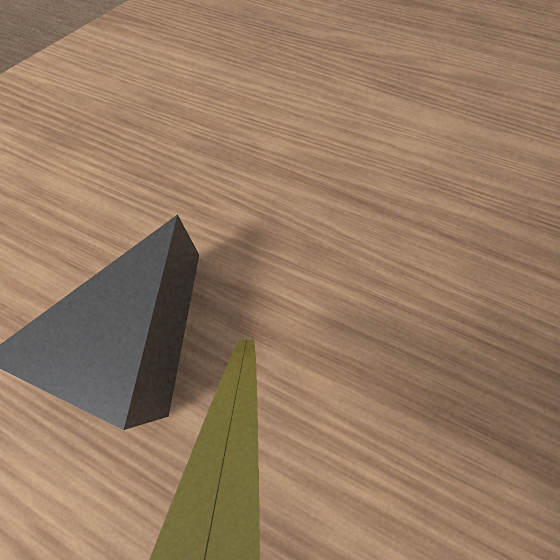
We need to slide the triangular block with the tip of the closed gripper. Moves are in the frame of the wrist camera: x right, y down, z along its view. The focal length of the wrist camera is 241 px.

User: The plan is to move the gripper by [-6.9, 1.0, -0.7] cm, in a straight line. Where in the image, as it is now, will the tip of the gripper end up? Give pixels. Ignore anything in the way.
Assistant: [73, 373]

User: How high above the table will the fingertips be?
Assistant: 3.7 cm

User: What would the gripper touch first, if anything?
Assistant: The triangular block
